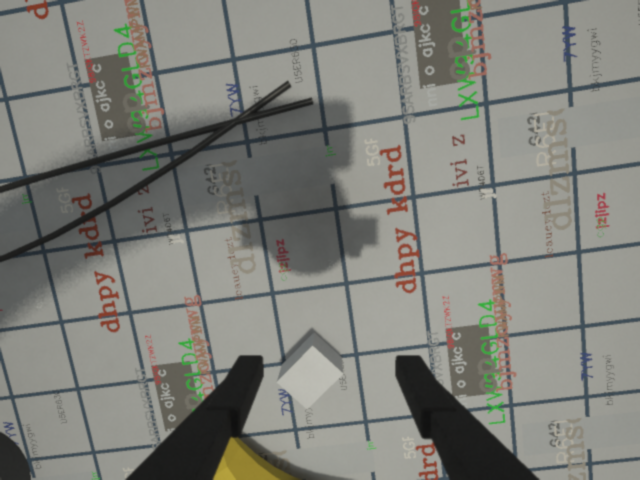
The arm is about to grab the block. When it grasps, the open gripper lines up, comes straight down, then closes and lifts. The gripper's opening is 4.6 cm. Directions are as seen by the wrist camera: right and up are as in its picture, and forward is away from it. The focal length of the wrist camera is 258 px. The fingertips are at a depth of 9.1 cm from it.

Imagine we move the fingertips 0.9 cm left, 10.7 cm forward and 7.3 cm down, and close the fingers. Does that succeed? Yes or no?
No

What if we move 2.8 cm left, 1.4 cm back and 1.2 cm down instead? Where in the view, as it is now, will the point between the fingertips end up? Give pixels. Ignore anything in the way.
(234, 429)

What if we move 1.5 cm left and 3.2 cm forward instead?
(296, 333)
